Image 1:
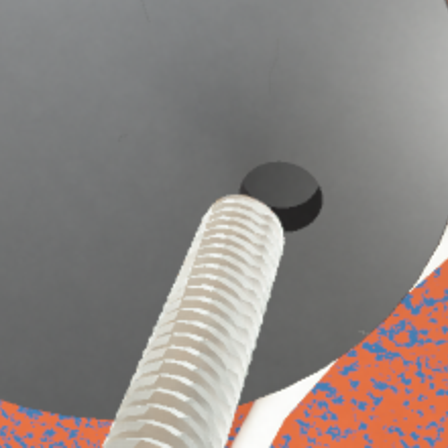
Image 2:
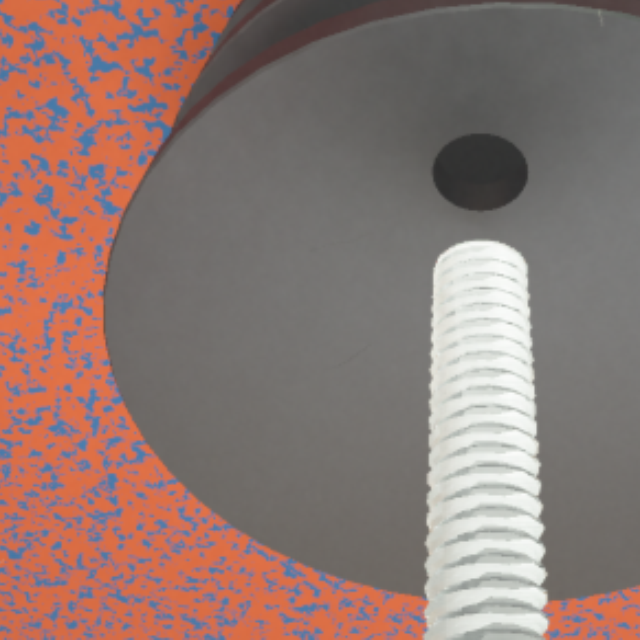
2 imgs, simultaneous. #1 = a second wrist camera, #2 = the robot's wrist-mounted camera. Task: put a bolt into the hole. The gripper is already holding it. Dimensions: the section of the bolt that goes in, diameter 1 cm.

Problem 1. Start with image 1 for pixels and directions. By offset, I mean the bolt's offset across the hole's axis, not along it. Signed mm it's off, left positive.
4.5 mm

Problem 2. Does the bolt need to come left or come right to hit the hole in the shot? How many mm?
Right, 4.5 mm

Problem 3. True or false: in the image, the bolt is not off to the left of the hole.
False

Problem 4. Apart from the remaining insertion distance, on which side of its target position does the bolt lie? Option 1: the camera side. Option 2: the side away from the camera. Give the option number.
1

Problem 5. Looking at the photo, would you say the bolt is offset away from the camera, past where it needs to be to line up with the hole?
No

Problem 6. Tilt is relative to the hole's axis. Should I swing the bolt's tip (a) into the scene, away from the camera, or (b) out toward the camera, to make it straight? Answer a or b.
b

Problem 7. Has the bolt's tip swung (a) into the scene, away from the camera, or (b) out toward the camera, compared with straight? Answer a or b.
a

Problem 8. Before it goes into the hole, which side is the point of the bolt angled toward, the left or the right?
It's angled toward the right.
